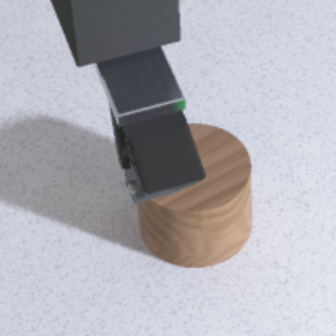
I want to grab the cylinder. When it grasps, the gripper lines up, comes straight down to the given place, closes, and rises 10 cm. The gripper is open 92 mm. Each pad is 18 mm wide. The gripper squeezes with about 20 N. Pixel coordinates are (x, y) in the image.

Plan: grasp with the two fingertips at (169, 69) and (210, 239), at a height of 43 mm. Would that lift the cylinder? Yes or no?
No
